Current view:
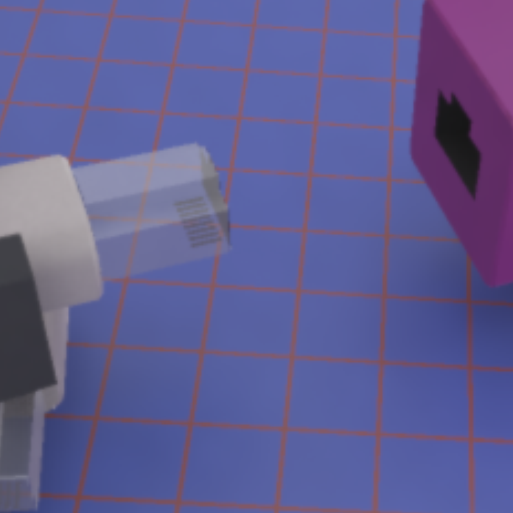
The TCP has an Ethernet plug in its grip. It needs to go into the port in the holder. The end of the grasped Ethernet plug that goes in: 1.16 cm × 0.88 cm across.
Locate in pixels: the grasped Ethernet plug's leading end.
(215, 196)
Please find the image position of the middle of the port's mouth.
(456, 144)
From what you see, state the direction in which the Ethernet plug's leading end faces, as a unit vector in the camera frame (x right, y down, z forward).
[0.92, -0.25, 0.30]
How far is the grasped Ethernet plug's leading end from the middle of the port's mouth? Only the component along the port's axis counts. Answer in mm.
29.3 mm
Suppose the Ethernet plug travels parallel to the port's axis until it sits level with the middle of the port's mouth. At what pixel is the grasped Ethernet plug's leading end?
(449, 144)
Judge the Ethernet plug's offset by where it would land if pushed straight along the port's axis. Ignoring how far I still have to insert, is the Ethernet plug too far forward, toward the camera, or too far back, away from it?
It's too far back.
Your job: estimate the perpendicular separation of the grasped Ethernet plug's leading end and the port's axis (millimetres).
2.4 mm
